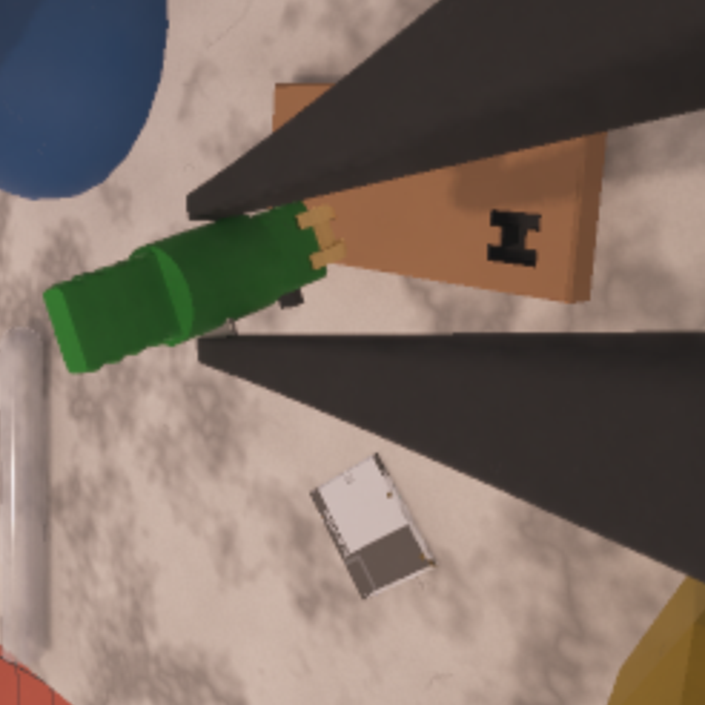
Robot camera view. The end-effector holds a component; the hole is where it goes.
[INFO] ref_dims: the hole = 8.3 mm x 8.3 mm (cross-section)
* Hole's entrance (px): (513, 238)
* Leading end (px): (325, 232)
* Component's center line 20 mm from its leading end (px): (225, 270)
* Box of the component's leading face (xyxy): [305, 209, 345, 255]
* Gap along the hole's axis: 41.6 mm
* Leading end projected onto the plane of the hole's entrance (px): (486, 221)

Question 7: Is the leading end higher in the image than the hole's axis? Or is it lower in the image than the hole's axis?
Higher

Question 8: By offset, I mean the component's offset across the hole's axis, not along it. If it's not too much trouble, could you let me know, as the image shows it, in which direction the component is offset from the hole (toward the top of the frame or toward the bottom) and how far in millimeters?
Toward the top of the frame, 3.1 mm

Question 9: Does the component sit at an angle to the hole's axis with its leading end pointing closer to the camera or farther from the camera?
Closer

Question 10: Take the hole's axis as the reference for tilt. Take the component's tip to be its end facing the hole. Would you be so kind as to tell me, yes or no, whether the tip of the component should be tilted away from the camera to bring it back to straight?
Yes

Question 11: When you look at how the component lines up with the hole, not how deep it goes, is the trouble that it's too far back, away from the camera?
Yes

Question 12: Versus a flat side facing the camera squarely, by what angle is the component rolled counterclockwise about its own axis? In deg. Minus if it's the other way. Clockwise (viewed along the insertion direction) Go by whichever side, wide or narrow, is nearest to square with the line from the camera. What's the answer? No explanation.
-5

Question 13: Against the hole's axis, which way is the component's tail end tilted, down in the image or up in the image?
Down

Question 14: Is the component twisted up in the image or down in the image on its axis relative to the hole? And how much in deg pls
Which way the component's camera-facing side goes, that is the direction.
18° up

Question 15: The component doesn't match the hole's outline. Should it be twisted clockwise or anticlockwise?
clockwise
